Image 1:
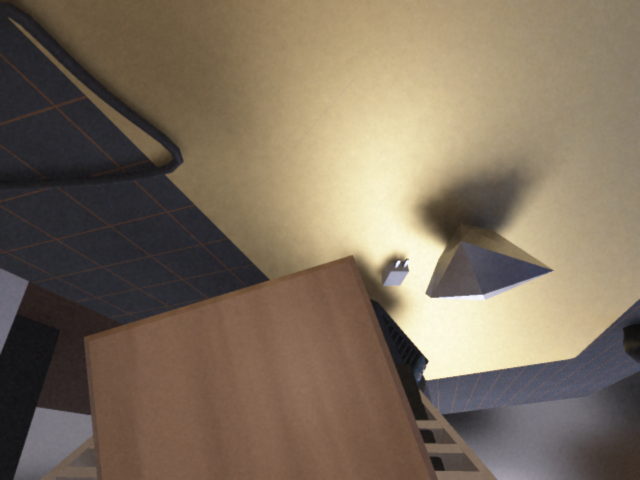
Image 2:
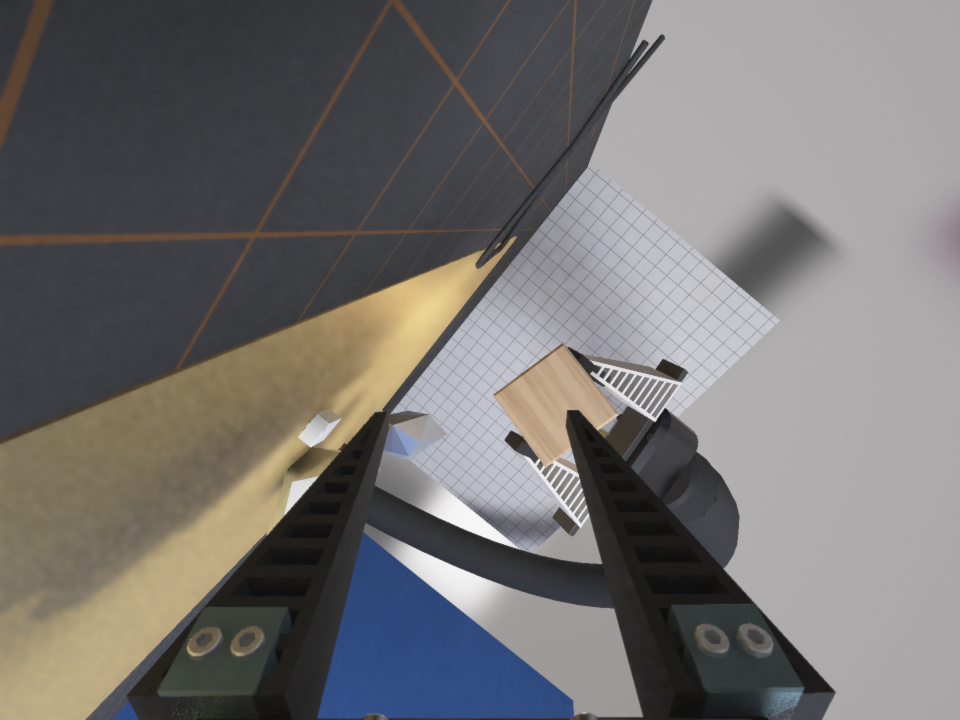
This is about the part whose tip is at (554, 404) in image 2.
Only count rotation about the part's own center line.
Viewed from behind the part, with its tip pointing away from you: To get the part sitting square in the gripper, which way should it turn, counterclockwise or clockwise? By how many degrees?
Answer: clockwise, 19°
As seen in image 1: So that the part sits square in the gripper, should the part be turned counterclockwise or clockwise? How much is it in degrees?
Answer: clockwise, 19°
